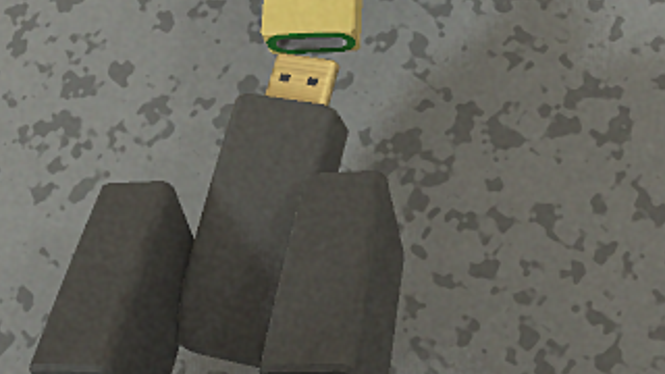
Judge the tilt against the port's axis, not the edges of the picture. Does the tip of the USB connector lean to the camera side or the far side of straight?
It leans to the camera side, by 3°.

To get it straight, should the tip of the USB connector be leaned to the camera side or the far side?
Lean it 3° to the far side.

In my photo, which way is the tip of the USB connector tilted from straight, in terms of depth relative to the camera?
Toward the camera

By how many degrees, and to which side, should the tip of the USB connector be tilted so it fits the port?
12° to the left

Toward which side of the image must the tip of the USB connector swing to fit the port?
Left

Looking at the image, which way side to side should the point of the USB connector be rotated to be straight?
Left
